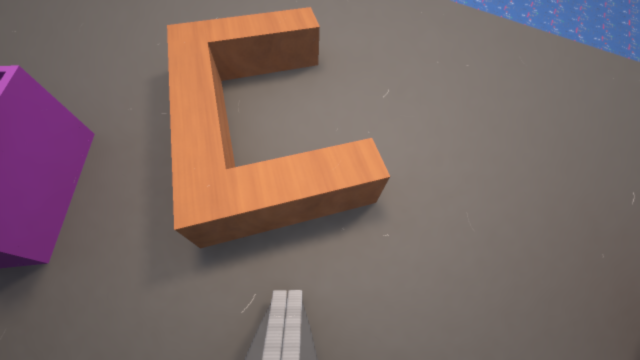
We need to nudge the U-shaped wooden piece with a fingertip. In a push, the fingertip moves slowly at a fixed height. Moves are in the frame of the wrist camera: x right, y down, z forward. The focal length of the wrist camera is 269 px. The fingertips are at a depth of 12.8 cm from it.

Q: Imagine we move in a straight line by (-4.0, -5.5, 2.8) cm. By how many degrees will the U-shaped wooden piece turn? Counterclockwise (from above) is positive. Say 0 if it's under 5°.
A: -10
